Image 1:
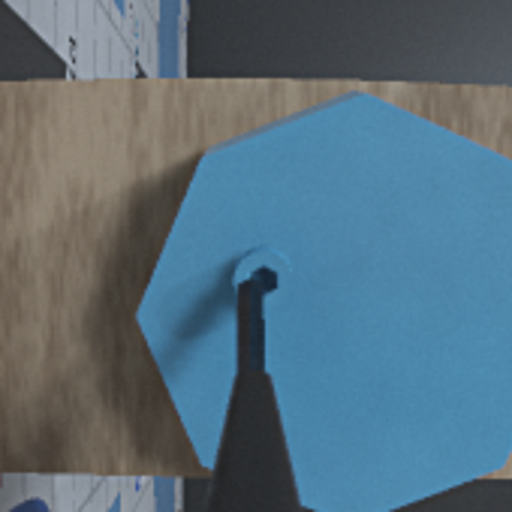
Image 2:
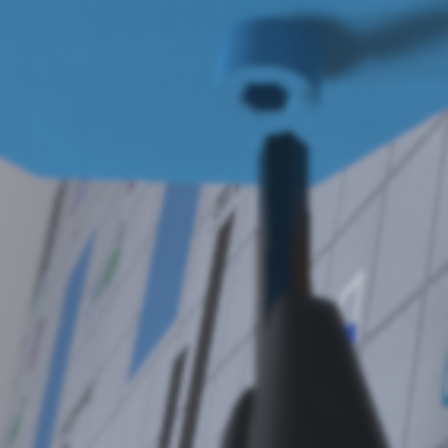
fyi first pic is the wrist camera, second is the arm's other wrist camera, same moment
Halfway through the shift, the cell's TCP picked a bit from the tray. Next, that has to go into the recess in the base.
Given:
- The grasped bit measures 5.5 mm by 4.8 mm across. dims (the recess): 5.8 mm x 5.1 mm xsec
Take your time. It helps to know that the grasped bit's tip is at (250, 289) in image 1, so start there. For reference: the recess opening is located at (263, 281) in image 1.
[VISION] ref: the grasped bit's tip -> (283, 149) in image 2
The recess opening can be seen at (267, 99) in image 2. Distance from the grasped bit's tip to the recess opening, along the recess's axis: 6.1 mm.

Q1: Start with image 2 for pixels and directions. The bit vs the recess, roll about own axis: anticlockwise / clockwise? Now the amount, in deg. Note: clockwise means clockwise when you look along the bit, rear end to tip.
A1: 0°
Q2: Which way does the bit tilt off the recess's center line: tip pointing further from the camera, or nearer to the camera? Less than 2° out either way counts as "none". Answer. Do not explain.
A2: Further
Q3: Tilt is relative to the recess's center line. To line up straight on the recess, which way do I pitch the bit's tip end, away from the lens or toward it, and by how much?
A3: Toward the lens, 21°
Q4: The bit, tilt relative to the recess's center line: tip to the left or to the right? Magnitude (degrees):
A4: Left, 4°
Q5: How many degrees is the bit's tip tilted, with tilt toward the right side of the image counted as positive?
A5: -4°
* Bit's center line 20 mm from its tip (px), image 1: (250, 353)
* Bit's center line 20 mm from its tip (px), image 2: (283, 262)
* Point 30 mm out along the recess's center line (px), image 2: (235, 339)
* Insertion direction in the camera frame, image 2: [0.10, -0.85, 0.52]
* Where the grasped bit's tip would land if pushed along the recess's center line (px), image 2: (289, 103)
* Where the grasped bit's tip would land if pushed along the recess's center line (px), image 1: (251, 282)
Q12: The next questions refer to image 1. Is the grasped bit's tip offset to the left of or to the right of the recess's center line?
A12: Left
